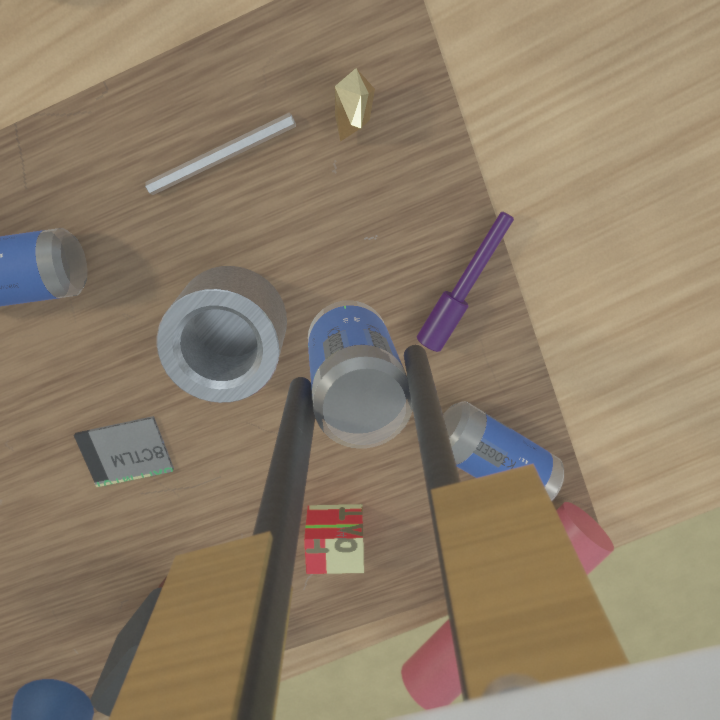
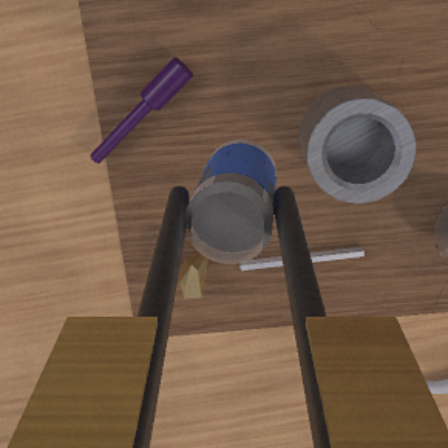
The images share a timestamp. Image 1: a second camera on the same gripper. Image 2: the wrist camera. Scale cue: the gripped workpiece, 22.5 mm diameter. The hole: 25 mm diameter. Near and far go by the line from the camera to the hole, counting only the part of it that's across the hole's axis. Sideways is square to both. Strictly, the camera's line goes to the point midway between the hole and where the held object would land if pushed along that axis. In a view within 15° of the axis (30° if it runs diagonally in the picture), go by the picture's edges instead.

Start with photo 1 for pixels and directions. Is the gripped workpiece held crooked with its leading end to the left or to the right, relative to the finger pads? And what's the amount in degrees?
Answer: 5° left
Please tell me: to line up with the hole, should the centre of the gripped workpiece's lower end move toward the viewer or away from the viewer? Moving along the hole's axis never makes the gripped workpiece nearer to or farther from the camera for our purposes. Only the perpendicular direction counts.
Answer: Away
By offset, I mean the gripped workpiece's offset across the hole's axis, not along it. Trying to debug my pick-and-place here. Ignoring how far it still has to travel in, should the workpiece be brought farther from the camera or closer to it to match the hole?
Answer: Farther
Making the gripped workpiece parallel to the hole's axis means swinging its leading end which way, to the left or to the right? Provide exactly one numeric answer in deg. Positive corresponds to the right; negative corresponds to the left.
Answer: 4
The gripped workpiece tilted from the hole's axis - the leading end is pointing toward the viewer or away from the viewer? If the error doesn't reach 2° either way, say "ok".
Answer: Away
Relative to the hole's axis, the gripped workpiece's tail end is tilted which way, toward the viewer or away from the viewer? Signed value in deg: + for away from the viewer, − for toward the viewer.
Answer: -3
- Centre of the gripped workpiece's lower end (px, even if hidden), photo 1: [347, 336]
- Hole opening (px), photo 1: [217, 348]
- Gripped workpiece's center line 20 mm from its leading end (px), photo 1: [353, 361]
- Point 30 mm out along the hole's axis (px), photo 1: [198, 387]
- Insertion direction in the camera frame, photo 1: [-0.01, -0.39, 0.92]
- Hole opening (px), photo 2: [361, 152]
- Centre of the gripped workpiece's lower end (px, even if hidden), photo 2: [241, 171]
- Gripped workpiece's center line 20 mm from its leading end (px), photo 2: [236, 191]
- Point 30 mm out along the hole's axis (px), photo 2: [381, 178]
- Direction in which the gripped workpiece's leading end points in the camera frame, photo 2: [0.09, -0.31, 0.95]
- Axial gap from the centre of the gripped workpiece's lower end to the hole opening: 22.7 mm
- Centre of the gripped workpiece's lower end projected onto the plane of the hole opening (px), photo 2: [240, 152]
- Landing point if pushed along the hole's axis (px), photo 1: [347, 311]
